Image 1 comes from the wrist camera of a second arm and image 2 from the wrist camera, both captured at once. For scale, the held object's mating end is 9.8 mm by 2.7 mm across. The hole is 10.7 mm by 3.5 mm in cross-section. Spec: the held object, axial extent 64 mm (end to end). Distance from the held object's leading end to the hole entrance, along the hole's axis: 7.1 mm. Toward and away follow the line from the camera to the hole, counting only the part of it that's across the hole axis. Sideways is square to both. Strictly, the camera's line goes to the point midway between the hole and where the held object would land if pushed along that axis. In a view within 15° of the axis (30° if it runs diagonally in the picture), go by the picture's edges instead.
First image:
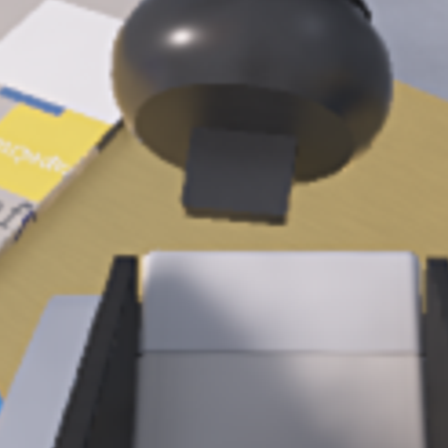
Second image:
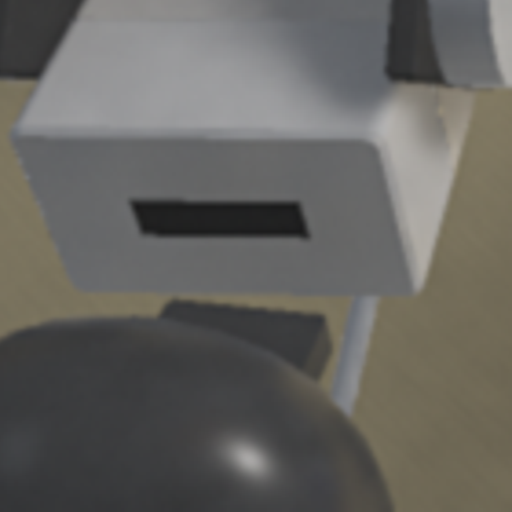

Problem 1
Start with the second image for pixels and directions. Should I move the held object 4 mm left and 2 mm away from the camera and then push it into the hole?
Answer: No. Swing the held object's rear end 7° right, pivoting on its leading end. Then make that move, and push it straight in.
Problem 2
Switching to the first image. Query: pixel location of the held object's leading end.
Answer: (234, 216)
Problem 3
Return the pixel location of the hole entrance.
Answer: (281, 288)
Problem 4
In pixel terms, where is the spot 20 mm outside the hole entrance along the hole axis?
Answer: (282, 96)
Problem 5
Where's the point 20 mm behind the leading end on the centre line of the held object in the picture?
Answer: (259, 29)
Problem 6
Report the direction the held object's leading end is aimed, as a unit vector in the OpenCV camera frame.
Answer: [-0.10, 0.87, -0.47]
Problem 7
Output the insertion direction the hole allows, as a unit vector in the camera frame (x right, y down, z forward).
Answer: [0.00, 0.85, -0.53]
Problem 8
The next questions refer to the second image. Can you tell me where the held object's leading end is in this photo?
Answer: (252, 320)
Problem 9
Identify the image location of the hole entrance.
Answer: (220, 219)
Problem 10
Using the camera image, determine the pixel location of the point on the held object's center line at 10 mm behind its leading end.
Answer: (171, 477)
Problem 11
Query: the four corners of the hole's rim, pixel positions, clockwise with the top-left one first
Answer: (127, 199), (300, 201), (311, 238), (141, 236)
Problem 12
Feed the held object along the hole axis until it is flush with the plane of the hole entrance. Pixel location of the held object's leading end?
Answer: (289, 220)
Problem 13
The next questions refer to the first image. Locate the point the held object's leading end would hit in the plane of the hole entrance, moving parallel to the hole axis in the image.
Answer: (232, 287)
